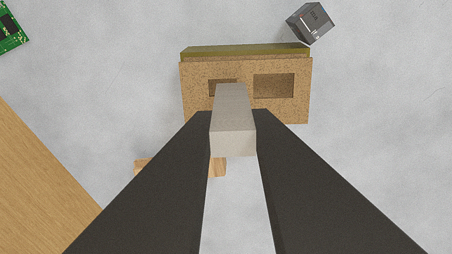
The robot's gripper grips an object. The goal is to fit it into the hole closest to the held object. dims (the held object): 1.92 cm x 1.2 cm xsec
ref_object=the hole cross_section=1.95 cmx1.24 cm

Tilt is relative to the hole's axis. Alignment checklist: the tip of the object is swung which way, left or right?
left
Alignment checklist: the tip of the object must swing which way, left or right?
right
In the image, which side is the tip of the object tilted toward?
Left
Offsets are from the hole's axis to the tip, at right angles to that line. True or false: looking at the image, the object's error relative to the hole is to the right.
True
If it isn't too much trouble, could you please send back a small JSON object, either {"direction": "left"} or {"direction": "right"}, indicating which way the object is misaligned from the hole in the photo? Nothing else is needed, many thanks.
{"direction": "right"}
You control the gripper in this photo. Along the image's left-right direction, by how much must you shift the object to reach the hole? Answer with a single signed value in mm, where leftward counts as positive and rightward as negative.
+6.1 mm
